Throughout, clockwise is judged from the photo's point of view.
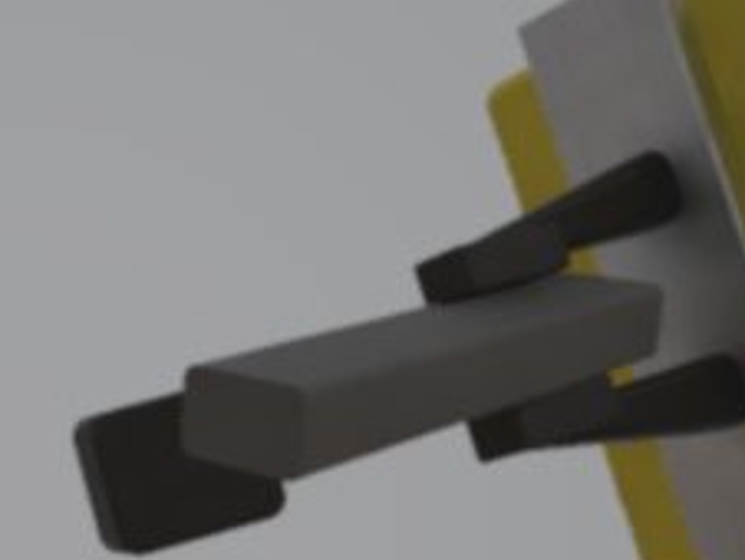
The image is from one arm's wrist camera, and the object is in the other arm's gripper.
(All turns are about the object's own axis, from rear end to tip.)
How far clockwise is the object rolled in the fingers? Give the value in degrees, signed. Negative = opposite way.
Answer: +27
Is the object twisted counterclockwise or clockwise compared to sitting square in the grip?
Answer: Clockwise
